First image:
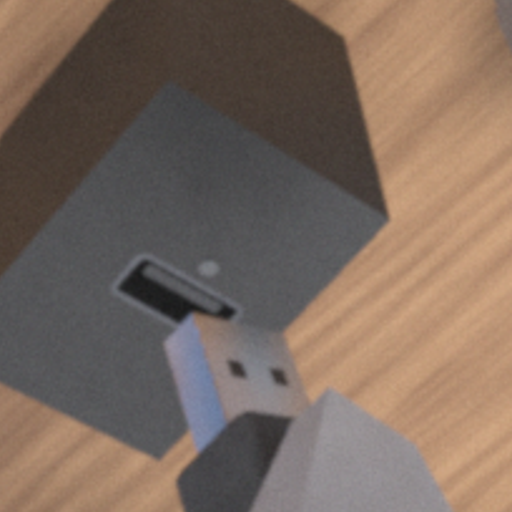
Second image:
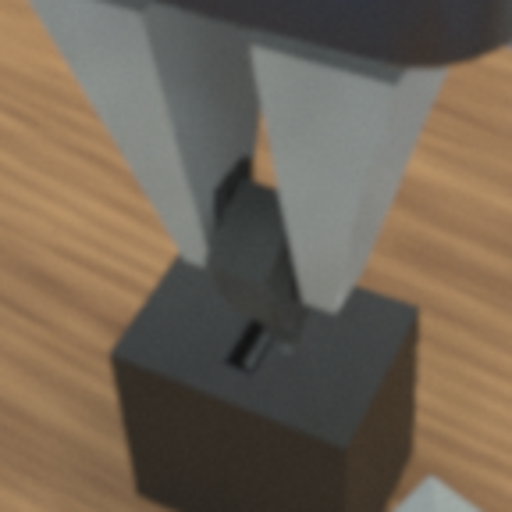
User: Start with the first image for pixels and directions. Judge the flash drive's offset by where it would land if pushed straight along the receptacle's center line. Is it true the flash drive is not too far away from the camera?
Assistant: Yes
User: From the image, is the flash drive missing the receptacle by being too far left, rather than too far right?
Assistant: No
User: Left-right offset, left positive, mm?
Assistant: -5 mm
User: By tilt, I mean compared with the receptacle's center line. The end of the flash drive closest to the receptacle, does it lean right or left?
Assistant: It leans left.
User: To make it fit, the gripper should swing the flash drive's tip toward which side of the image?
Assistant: Right
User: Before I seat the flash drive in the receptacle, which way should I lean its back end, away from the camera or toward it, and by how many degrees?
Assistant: Toward the camera, by 14 degrees.
